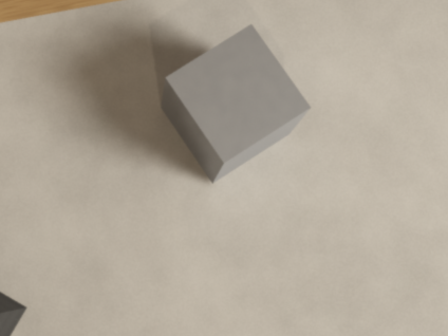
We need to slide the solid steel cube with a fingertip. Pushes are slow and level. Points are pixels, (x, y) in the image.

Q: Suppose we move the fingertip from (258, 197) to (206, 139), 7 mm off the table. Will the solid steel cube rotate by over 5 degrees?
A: Yes
